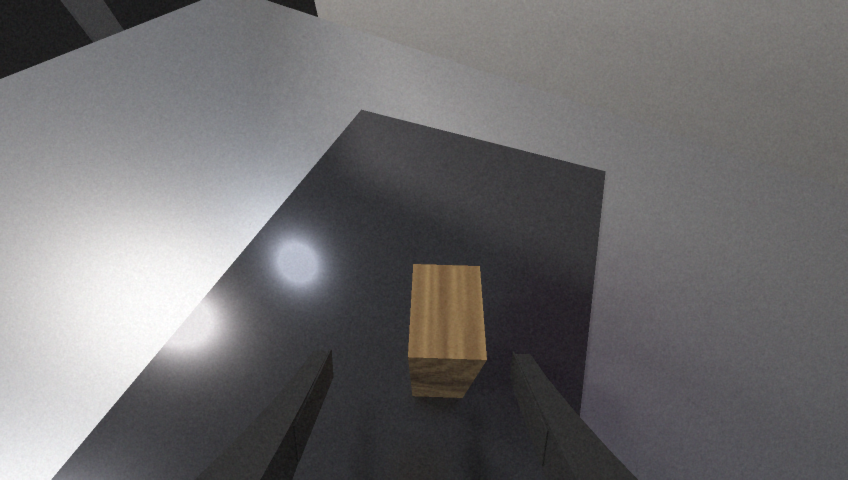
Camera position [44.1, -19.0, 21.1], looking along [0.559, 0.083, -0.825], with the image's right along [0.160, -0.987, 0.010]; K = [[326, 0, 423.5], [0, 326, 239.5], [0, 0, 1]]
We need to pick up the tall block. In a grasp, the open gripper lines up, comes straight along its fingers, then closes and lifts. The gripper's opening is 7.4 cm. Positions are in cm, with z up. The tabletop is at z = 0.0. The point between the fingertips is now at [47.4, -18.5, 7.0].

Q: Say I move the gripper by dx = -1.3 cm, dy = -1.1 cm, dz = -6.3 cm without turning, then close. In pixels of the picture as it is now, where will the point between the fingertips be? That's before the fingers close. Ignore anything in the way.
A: [438, 421]

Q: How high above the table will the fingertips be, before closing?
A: 0.7 cm

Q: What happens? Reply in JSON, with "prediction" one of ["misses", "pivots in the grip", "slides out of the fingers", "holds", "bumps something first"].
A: {"prediction": "misses"}

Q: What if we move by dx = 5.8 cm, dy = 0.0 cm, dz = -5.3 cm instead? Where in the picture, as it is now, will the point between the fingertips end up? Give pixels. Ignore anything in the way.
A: [436, 293]

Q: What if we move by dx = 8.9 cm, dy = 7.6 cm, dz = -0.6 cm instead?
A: [321, 193]
